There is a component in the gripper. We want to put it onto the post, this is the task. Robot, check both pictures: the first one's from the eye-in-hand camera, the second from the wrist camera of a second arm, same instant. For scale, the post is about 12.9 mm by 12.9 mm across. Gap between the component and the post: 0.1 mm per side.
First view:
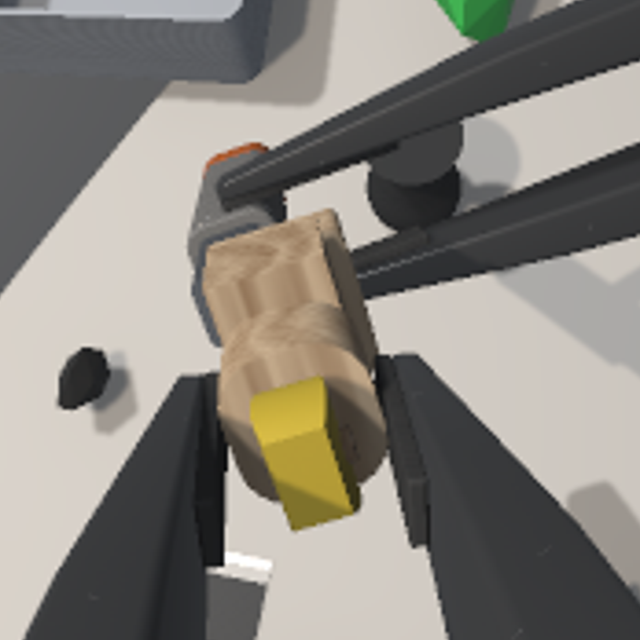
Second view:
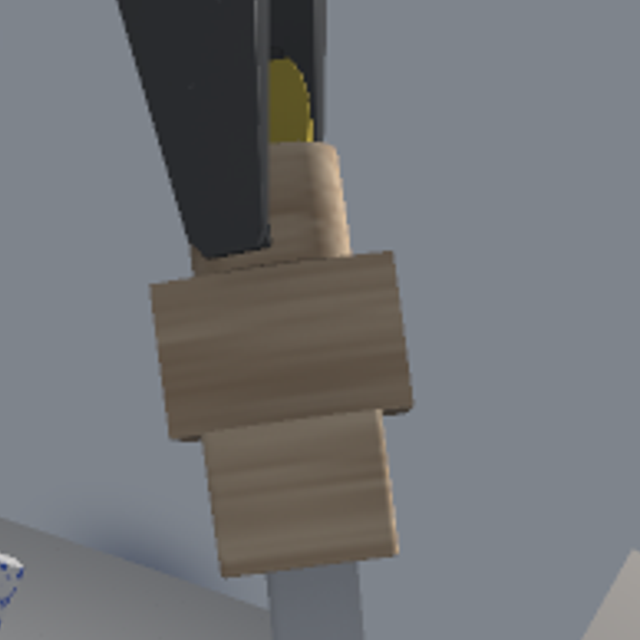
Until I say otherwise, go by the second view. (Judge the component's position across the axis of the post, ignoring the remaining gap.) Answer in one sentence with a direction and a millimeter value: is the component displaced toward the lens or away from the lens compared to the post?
It is displaced 9.5 mm toward the lens.
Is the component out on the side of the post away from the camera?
No
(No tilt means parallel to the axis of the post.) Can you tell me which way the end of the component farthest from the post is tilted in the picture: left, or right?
Left
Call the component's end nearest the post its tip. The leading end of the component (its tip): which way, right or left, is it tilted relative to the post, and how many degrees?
Right, 2°
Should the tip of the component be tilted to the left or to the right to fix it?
The tip should be tilted to the left.
